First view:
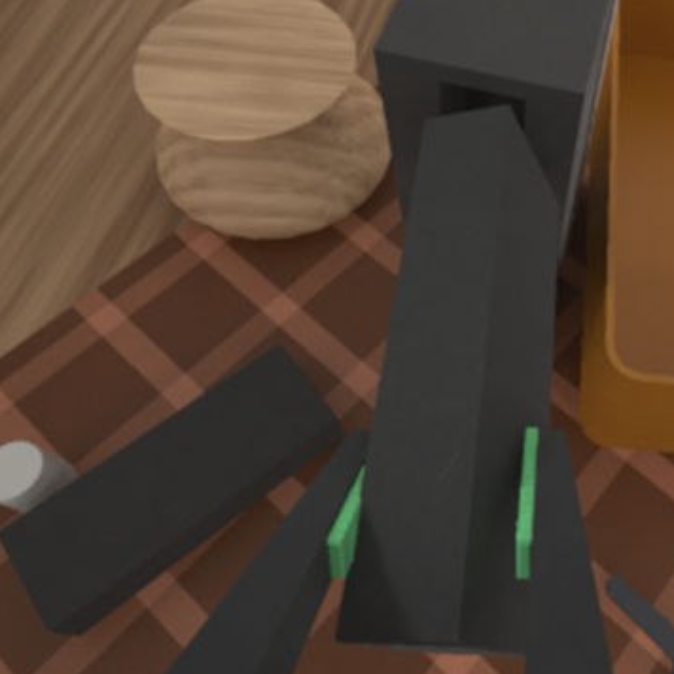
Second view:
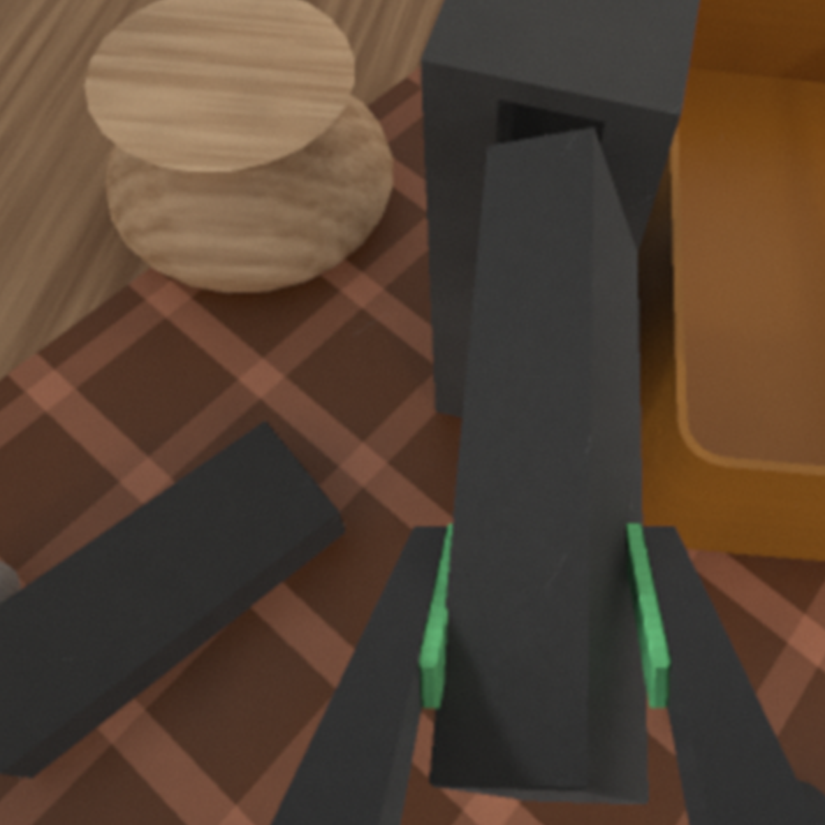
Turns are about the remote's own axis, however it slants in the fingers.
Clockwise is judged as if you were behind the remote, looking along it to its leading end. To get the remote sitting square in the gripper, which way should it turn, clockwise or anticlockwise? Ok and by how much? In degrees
Clockwise, 16°

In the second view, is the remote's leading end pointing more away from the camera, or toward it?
Away

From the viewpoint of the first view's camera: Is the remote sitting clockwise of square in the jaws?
No

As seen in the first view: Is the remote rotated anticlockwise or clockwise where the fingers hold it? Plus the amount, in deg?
Anticlockwise, 16°
